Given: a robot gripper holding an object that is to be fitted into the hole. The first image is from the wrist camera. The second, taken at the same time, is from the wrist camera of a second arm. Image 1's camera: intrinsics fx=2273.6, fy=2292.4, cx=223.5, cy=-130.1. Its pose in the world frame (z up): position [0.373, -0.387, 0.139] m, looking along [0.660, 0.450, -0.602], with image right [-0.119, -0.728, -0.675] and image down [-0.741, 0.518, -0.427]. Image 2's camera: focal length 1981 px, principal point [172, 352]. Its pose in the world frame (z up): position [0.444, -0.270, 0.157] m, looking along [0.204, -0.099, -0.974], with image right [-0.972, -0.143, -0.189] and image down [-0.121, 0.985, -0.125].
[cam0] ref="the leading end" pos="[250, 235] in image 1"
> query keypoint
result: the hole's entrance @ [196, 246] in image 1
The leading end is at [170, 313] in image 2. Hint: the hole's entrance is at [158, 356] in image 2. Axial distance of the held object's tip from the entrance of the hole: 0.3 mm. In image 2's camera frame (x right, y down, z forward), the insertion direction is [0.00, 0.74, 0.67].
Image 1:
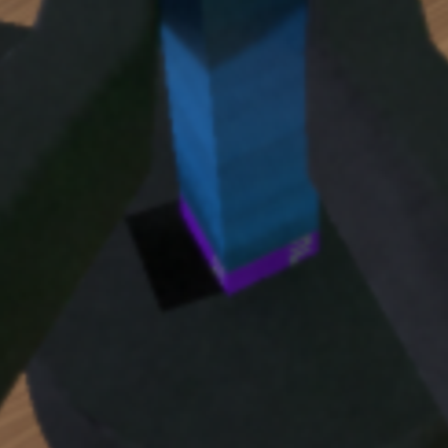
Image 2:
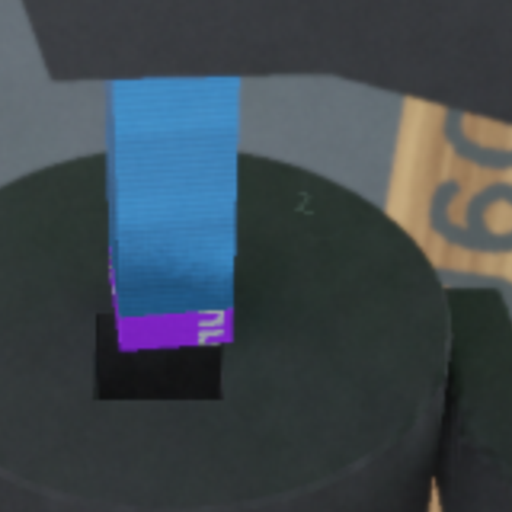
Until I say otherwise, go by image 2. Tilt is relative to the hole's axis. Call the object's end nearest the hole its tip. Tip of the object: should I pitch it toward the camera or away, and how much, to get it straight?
Toward, 2°
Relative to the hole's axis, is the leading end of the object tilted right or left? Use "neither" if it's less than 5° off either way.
neither
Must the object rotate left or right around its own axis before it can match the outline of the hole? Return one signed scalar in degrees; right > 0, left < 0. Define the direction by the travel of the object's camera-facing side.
-6
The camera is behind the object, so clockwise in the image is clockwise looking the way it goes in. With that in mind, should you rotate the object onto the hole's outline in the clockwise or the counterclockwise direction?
Rotate it in the clockwise direction.
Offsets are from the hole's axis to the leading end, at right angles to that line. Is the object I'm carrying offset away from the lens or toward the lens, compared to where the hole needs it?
It's offset away from the lens.
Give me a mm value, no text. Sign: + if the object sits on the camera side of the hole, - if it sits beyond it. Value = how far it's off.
-4.5
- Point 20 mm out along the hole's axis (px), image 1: [189, 114]
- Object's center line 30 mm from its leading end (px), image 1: [235, 31]
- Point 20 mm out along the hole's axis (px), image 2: [157, 138]
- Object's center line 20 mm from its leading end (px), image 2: [169, 101]
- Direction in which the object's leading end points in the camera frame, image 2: [0.00, 0.72, 0.69]
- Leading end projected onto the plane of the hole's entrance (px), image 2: [170, 316]
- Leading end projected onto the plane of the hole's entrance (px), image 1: [250, 237]
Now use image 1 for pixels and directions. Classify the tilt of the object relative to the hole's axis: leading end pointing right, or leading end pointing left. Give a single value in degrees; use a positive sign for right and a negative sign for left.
+2
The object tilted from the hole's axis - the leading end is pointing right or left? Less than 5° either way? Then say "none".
none
